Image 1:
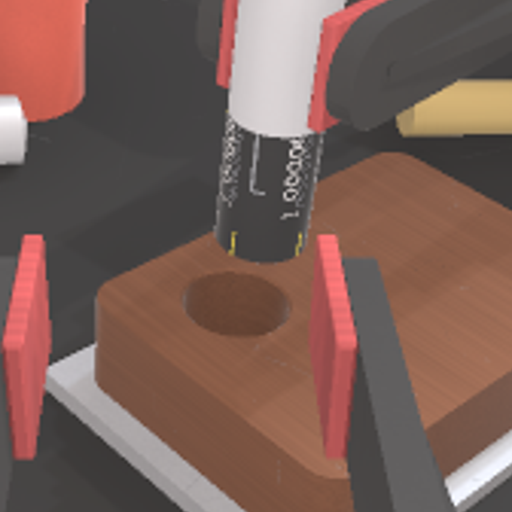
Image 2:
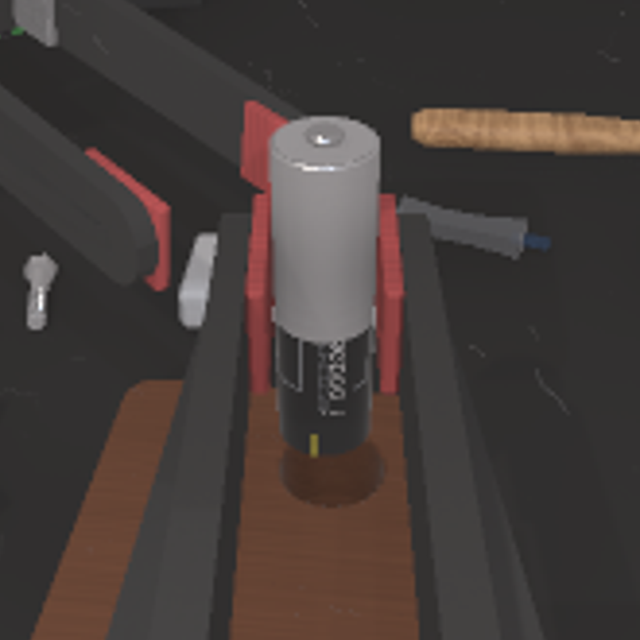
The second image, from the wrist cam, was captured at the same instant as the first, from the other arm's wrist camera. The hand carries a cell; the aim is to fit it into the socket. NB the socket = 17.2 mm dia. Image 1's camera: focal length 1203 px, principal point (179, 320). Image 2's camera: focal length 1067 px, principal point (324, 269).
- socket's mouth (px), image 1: (236, 301)
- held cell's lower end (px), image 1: (260, 238)
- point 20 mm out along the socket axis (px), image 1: (248, 197)
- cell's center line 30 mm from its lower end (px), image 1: (283, 63)
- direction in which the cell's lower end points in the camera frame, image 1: [-0.07, 0.78, 0.63]
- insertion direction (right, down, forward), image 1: [-0.07, 0.78, 0.63]
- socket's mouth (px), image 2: (331, 465)
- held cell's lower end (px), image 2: (324, 425)
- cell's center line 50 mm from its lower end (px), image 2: (324, 139)
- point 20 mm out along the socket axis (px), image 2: (332, 372)
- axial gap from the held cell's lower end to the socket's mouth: 12 mm
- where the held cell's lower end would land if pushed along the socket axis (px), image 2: (324, 478)
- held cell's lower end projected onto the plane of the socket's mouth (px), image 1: (252, 297)
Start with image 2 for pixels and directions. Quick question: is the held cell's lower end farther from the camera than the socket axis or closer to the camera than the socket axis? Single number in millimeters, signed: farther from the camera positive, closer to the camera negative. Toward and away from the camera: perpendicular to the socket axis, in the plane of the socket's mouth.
-3
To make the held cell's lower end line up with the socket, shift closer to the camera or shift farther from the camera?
farther
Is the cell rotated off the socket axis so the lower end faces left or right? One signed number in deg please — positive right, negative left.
0.0
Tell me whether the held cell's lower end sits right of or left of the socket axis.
left
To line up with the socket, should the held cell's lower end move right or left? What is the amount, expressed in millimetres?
right, 1 mm
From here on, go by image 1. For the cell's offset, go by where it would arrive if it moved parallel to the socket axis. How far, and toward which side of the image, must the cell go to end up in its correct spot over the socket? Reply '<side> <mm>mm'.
left 3mm
